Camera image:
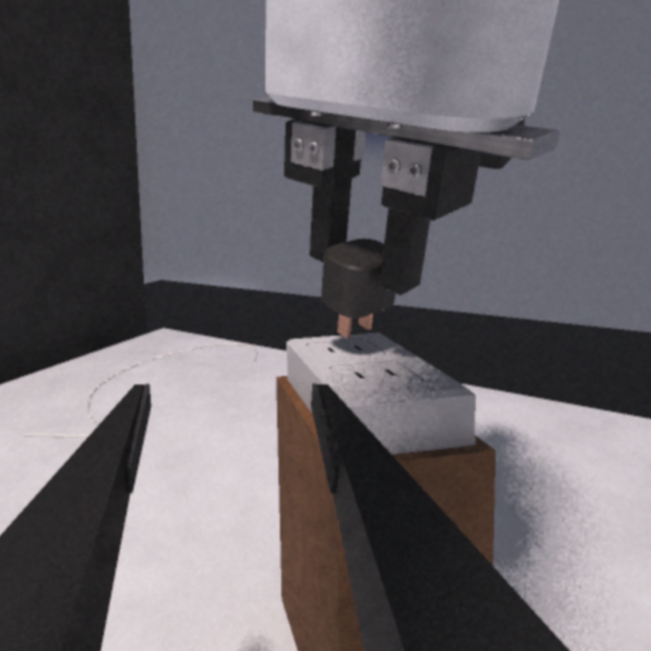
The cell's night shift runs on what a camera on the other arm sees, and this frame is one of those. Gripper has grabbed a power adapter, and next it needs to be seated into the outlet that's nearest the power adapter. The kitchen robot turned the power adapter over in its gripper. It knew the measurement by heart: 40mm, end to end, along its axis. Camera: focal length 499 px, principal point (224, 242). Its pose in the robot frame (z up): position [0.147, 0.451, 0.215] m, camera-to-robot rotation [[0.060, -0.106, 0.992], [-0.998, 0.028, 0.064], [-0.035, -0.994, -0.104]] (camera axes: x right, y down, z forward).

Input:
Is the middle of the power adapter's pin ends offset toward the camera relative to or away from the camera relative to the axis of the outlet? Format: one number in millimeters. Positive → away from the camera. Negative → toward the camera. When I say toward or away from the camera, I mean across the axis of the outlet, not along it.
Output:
1.6

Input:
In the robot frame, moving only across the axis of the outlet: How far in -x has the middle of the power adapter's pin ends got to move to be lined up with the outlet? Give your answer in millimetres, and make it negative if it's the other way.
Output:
0.8

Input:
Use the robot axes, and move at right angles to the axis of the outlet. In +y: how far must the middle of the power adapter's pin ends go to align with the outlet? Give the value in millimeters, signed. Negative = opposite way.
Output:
4.6

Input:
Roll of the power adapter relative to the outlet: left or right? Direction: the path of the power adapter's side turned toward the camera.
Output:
right

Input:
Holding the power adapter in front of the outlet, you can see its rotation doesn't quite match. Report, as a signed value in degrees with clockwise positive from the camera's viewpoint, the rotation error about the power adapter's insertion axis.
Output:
-22 degrees

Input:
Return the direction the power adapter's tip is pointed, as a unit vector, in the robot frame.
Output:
[0.31, 0.03, -0.95]

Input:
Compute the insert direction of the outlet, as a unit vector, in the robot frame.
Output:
[0.00, 0.00, -1.00]

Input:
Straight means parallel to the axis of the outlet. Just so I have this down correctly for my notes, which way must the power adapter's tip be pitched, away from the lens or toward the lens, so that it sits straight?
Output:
Toward

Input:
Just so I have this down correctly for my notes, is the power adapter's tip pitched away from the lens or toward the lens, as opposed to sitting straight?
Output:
Away

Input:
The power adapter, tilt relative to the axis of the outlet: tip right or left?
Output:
left

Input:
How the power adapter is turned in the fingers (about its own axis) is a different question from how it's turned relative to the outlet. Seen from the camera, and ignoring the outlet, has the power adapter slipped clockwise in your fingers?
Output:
Yes

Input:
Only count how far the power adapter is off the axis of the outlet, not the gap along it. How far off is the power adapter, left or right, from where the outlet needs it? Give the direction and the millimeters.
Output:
4.4 mm right
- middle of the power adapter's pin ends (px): (354, 331)
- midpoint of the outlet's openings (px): (344, 348)
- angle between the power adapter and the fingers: 0 degrees
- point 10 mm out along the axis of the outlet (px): (344, 327)
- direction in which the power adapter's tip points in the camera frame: [0.02, 0.91, 0.41]
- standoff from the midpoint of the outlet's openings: 7.9 mm
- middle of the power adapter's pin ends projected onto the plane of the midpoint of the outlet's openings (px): (354, 348)
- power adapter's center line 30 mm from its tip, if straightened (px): (353, 265)
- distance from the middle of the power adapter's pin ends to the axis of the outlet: 4.6 mm
